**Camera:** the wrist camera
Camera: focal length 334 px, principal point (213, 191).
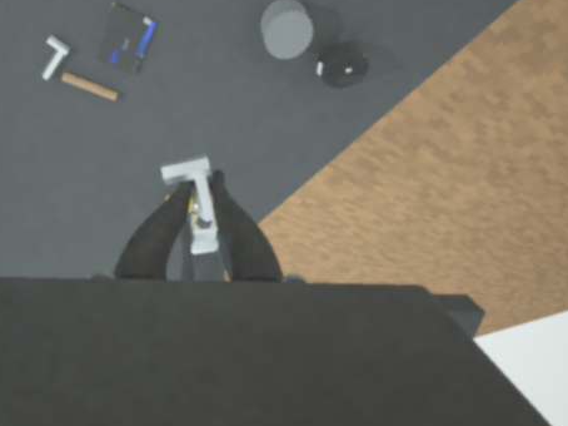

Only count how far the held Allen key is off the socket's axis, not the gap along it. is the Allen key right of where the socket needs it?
yes
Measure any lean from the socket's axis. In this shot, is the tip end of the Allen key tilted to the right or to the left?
It's tilted to the right.
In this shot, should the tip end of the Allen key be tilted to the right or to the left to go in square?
It should be tilted to the left.
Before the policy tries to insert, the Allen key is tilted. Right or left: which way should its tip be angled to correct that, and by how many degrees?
Left, 8 degrees
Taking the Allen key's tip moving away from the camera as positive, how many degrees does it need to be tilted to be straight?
3°
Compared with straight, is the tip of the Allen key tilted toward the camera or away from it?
The tip is tilted 3° toward the camera.
